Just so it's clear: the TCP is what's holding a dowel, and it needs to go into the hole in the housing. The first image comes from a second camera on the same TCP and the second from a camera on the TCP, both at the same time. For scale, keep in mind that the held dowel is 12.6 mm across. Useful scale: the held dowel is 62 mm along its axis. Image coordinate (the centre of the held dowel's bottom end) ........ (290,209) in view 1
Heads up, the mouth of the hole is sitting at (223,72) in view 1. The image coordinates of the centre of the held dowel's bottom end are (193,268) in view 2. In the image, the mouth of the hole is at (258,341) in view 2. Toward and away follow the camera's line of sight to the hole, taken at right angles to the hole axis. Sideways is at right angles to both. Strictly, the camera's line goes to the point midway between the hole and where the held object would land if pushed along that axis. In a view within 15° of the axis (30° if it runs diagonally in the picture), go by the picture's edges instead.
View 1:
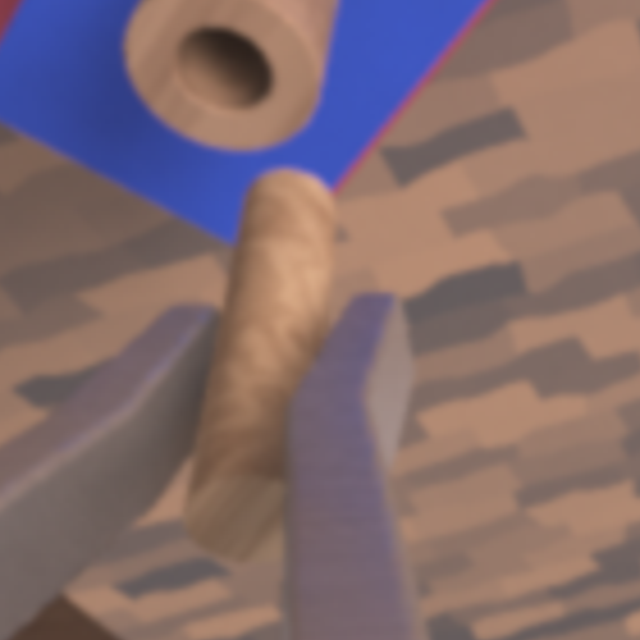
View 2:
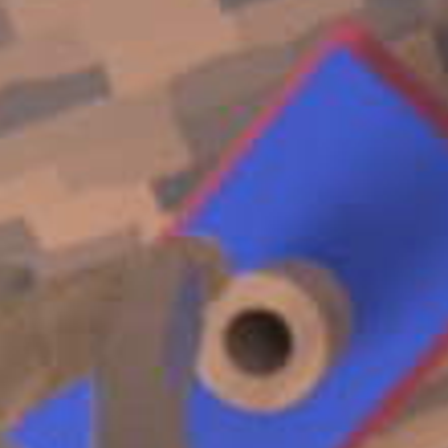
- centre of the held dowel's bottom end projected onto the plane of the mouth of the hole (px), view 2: (215,261)
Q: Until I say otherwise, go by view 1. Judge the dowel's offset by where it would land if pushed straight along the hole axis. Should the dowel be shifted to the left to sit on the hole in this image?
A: Yes
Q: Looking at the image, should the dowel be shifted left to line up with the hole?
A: Yes
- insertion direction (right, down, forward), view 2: [0.05, -0.19, 0.98]
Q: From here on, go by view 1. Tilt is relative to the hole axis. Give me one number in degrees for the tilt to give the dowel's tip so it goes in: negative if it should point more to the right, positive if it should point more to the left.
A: -2°
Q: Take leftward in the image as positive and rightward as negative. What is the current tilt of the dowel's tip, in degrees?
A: 2°
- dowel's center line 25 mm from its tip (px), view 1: (277,310)
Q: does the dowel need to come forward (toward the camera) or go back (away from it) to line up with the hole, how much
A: forward, 10.1 mm
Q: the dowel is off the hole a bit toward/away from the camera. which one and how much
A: away, 10.1 mm
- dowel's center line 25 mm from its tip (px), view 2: (131,297)
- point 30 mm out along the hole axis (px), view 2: (212,373)
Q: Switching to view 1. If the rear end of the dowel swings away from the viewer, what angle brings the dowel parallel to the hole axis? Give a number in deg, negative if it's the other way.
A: +6
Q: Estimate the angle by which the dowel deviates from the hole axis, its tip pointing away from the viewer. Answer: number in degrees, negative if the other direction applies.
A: +6
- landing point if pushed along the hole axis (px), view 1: (300,159)
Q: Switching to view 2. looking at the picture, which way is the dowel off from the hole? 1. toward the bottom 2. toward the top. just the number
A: 2
